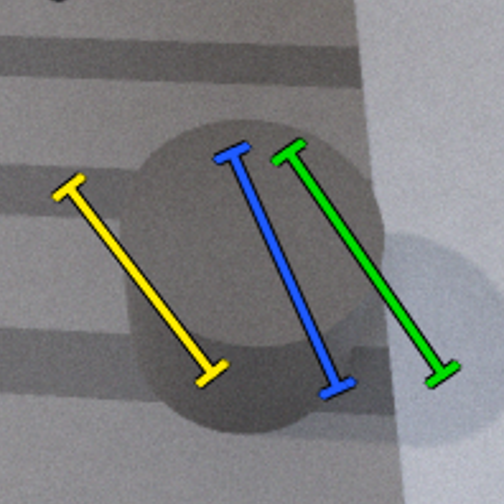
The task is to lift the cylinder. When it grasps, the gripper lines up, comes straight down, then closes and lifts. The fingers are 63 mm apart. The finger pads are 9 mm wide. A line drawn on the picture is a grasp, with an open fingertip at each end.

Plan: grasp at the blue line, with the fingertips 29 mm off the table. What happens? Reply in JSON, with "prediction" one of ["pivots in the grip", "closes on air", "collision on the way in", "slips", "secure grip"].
{"prediction": "secure grip"}
